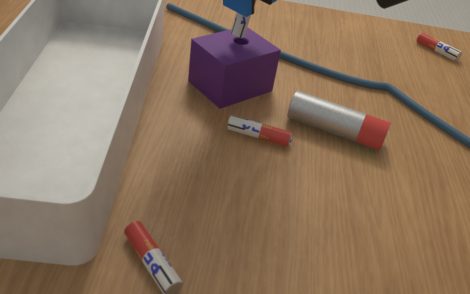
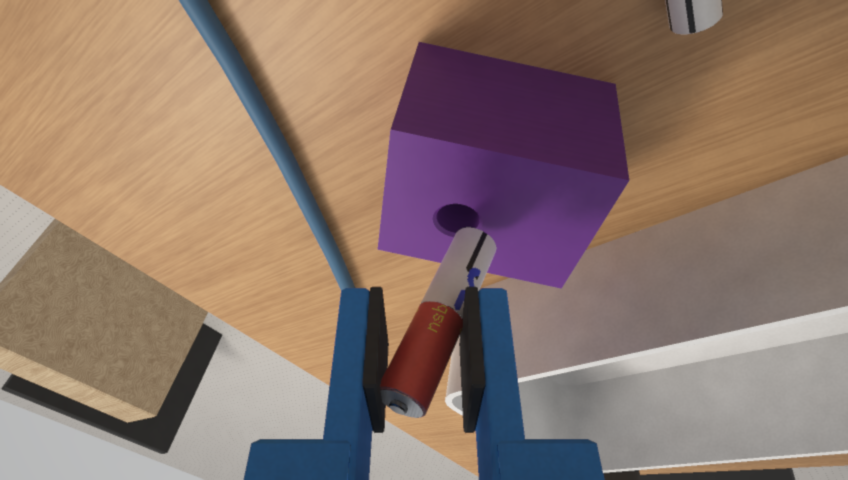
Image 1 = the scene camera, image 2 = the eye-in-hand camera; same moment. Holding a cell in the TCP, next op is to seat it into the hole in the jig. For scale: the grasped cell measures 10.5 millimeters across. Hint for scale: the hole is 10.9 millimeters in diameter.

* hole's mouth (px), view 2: (457, 221)
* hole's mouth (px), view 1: (241, 40)
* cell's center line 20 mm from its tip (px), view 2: (445, 306)
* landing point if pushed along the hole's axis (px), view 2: (478, 224)
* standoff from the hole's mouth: 5.9 mm
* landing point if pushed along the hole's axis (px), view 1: (236, 42)
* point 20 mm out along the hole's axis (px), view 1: (244, 15)
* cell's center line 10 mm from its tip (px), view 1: (241, 22)
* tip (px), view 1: (237, 35)
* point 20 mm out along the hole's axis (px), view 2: (447, 286)
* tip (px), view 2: (475, 242)
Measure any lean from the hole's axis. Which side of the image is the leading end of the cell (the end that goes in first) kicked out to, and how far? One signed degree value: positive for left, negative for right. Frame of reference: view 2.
-14°
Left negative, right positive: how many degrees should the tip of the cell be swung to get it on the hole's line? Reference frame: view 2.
-14°
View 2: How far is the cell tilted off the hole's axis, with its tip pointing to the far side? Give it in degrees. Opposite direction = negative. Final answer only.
1
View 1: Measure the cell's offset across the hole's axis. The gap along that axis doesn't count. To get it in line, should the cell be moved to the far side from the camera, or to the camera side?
To the far side from the camera, 3.8 mm.
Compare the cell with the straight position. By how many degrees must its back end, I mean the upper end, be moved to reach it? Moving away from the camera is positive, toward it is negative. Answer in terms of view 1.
-10°
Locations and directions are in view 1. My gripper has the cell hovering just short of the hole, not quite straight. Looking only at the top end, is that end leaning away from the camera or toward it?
Away from the camera.
